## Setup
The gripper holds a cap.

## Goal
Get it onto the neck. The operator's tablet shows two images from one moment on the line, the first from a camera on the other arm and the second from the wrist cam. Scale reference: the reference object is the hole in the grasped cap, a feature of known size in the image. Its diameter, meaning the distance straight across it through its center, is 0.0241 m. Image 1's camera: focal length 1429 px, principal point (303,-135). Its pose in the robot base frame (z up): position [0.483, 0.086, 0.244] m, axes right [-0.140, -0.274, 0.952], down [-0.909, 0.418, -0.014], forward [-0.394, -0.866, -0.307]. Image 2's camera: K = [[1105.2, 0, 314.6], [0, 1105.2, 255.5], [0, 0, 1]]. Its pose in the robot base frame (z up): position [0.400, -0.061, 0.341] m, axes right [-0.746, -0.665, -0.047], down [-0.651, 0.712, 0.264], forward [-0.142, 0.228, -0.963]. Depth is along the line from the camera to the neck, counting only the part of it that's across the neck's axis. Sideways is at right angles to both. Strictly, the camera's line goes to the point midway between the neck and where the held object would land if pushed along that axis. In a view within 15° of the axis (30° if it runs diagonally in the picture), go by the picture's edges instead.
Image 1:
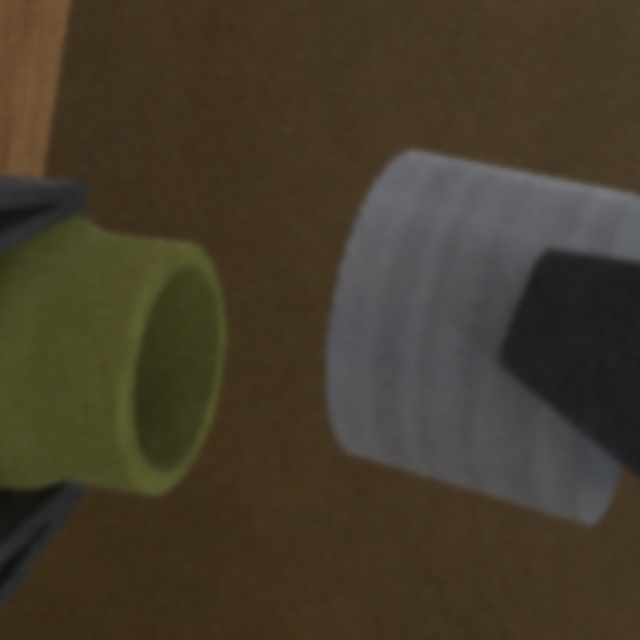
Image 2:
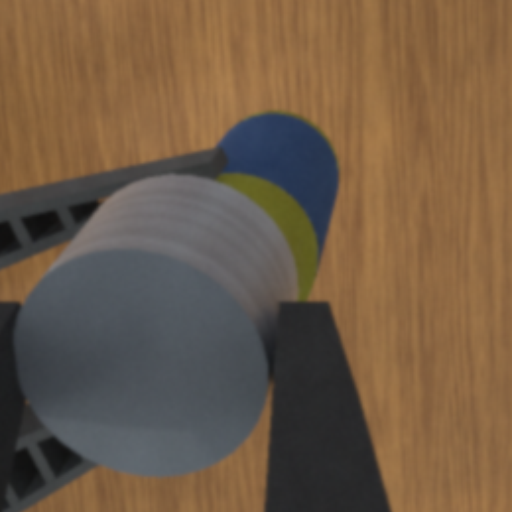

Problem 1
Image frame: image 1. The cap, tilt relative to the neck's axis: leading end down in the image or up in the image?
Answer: Up
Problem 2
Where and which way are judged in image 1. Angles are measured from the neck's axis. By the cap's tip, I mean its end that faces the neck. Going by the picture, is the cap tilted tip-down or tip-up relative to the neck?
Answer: tip-up
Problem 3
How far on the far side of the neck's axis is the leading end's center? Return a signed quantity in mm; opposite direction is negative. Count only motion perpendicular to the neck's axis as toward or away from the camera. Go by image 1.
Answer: 0.5
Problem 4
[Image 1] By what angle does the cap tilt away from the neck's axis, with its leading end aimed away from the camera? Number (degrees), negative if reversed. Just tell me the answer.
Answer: 3
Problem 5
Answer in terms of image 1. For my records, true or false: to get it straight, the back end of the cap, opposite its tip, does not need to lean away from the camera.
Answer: False
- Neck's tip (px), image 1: (178,366)
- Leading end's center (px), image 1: (387,298)
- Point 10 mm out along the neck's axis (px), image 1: (273,380)
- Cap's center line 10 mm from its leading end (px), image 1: (487,323)
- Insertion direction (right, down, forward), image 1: [-0.94, -0.01, 0.35]
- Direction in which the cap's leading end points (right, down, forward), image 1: [-0.89, -0.10, 0.44]
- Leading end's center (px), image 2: (187,279)
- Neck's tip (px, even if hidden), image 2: (217,291)
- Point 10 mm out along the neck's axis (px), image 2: (205,315)
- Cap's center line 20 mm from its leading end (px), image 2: (144,357)
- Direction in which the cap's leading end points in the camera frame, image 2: [0.13, -0.41, 0.90]
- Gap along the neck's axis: 20.2 mm
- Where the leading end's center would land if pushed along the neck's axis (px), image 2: (214,233)
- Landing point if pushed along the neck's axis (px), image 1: (194,275)
